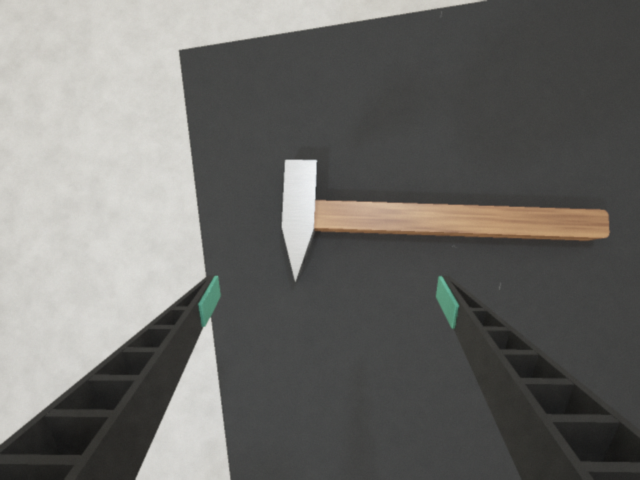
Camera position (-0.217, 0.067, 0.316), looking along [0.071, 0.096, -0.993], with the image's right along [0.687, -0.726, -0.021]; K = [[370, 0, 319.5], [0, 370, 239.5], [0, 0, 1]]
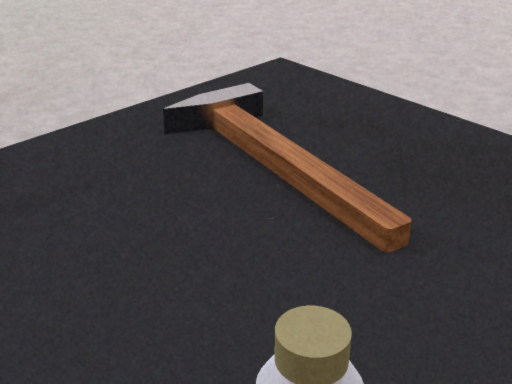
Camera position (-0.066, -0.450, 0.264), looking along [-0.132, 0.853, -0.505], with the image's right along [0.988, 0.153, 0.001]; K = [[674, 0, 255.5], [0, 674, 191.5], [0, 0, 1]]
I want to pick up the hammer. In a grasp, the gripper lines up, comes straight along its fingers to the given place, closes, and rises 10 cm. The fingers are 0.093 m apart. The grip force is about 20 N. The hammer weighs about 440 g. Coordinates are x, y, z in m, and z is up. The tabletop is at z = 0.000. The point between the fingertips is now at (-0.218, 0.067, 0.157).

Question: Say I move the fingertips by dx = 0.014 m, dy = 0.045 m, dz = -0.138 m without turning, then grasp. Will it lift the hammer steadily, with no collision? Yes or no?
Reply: Yes
